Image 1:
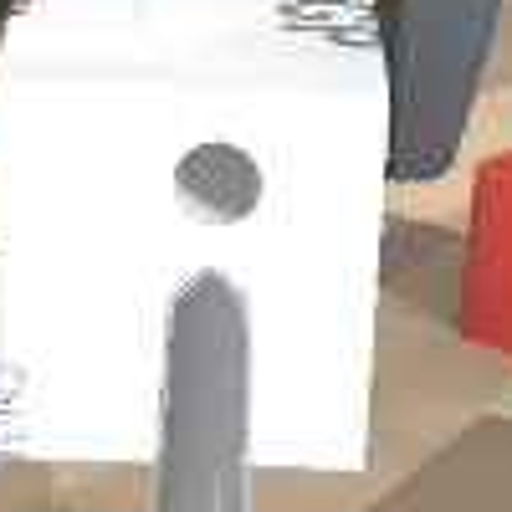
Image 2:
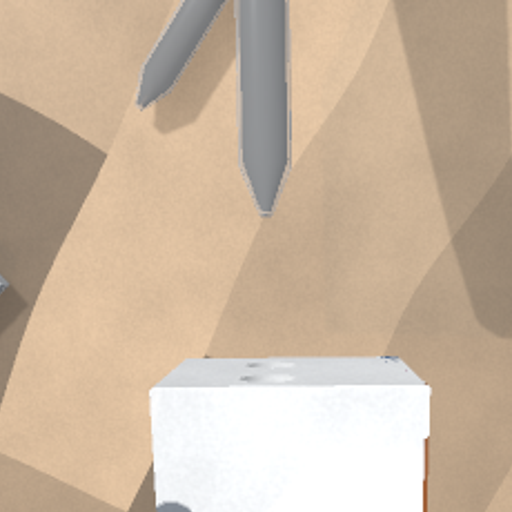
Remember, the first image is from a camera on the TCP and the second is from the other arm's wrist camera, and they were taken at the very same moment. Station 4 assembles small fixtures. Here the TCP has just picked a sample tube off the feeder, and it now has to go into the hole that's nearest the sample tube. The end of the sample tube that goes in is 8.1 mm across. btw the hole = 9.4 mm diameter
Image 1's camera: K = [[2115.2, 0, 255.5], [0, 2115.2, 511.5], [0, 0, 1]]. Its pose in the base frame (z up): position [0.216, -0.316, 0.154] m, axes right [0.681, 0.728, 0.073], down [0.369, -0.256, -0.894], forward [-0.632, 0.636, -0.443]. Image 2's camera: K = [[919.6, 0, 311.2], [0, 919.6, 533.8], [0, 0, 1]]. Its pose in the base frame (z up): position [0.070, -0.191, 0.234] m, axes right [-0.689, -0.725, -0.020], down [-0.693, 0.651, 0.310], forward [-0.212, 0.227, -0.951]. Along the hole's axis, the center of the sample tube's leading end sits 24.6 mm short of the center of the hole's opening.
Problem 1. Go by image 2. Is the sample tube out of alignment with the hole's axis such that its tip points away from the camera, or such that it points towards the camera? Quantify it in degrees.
Towards, 10°

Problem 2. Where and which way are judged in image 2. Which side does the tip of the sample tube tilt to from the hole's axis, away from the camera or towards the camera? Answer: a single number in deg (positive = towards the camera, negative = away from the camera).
10

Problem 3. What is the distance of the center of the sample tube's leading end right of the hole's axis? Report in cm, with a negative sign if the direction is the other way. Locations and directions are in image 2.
0.01
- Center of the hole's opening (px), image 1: (217, 184)
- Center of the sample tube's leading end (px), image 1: (211, 273)
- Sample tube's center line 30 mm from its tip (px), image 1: (202, 460)
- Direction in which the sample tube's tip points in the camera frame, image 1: [0.01, -0.61, 0.79]
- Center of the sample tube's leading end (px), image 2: (265, 215)
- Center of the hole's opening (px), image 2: (268, 378)
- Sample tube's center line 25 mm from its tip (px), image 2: (263, 42)
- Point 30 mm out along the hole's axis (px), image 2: (264, 177)
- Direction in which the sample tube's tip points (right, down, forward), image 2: [0.01, 0.99, 0.12]
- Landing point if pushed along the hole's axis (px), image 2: (269, 378)
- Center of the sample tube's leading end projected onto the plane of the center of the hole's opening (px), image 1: (215, 187)

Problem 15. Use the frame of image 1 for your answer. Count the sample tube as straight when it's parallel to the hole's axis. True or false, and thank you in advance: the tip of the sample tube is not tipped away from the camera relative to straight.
True

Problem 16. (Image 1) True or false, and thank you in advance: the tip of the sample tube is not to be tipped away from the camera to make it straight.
False
